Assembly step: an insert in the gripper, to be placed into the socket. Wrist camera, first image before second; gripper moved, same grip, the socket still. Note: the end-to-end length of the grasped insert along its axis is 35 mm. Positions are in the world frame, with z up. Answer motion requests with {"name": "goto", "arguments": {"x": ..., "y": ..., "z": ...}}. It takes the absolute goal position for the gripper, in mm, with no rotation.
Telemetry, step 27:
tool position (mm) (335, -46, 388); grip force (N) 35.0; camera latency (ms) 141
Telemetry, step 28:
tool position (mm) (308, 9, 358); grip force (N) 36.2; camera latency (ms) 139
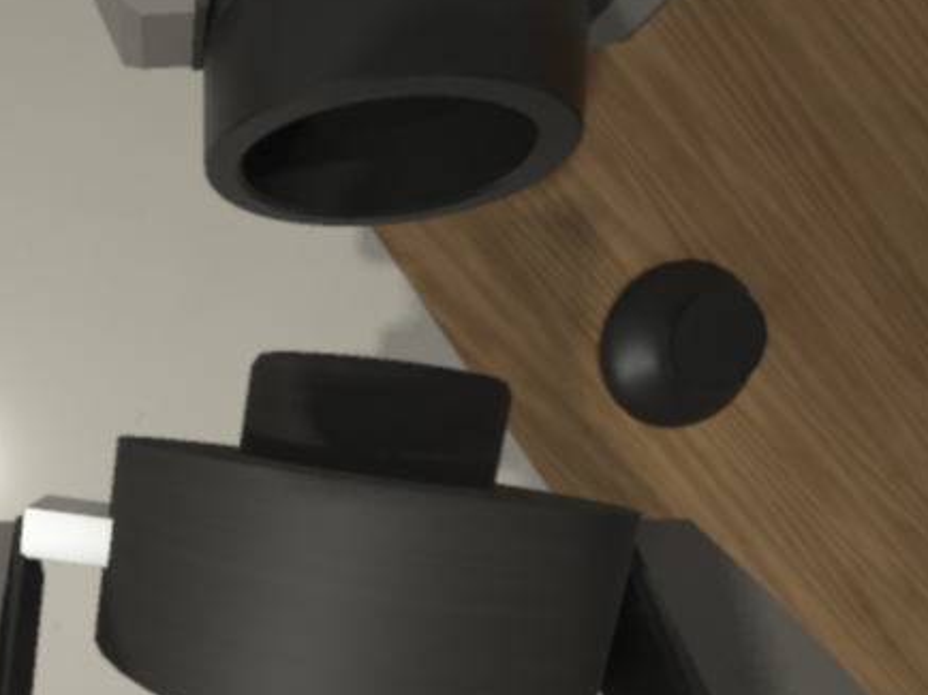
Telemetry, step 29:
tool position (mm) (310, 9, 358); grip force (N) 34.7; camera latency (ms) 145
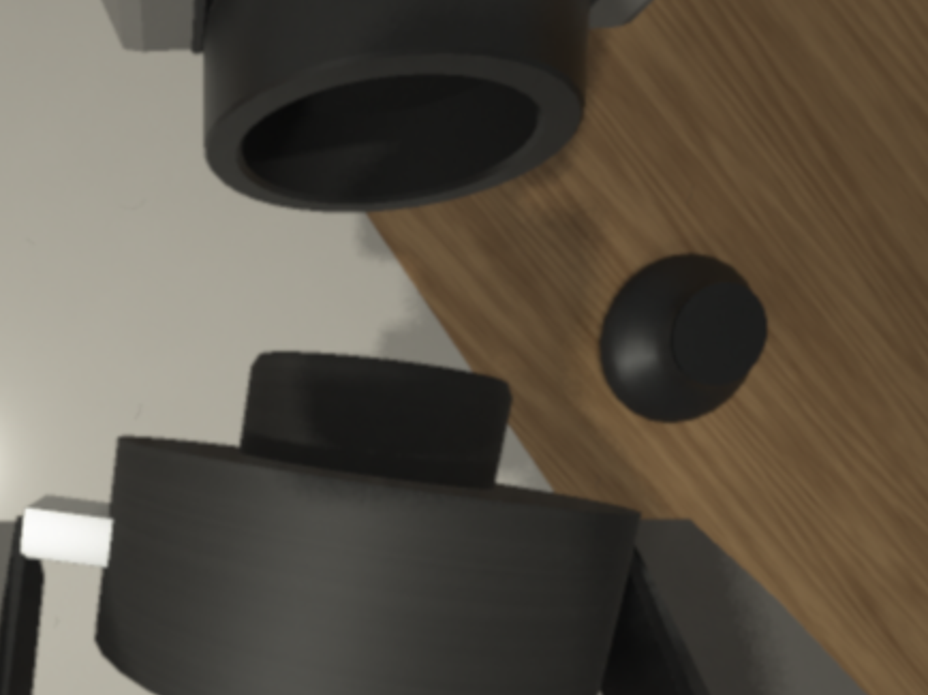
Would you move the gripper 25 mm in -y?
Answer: {"name": "goto", "arguments": {"x": 310, "y": -16, "z": 358}}

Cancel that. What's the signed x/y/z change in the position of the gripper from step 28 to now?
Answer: (2, 0, 0)
